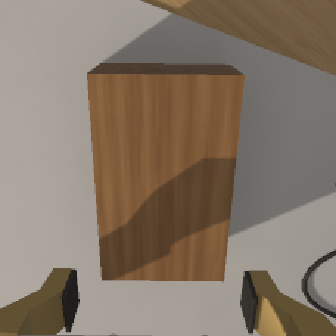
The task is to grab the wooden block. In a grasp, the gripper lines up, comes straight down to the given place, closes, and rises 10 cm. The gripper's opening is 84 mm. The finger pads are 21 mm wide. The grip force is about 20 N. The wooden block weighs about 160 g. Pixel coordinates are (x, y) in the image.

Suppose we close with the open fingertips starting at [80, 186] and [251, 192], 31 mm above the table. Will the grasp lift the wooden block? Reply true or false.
true
